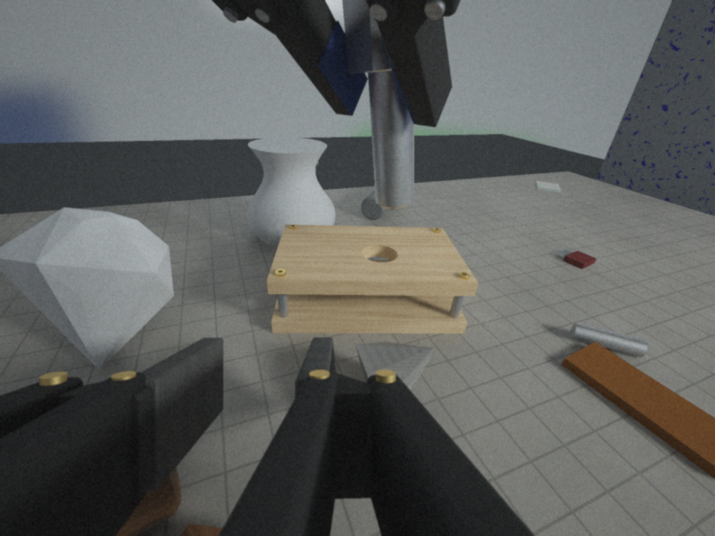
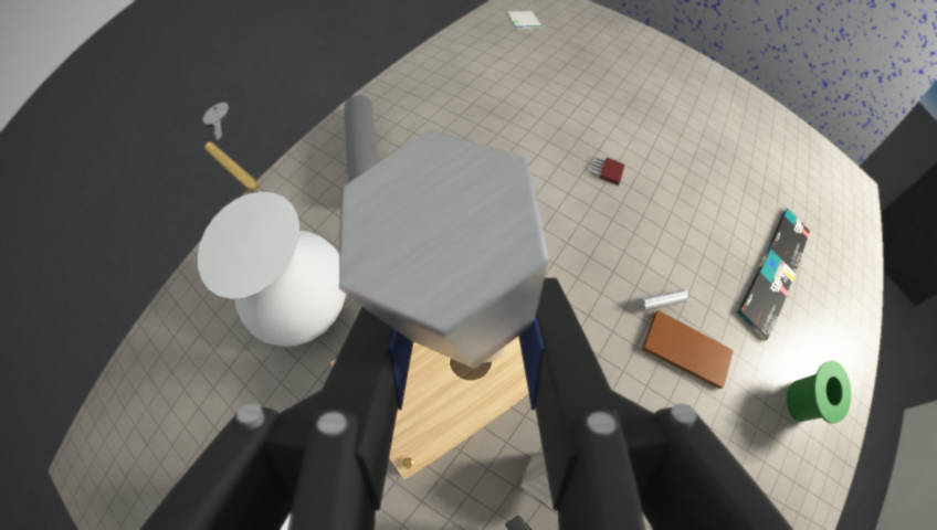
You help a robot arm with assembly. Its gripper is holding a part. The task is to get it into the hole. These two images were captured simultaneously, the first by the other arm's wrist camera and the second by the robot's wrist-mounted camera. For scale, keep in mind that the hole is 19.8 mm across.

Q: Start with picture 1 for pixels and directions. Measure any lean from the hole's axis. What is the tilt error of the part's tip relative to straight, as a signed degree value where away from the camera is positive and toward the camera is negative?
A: +2°
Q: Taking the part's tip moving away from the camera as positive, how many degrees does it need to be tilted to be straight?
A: -2°
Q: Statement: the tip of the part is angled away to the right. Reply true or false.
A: true
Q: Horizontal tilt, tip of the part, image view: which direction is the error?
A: Right
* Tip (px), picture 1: [394, 203]
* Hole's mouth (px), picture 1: [379, 253]
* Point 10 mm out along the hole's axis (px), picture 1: [381, 236]
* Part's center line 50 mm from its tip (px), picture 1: [391, 91]
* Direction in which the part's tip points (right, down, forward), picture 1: [0.09, 0.85, 0.53]
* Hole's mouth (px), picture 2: [470, 359]
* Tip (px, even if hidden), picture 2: [483, 339]
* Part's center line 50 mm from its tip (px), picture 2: [470, 307]
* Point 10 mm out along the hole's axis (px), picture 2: [470, 354]
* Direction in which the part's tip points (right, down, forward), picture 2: [0.11, 0.34, 0.94]
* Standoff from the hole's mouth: 29.2 mm
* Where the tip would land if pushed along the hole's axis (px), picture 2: [481, 355]
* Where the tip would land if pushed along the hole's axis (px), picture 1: [389, 254]
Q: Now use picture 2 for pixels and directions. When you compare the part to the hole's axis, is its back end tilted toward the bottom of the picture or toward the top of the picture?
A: Down
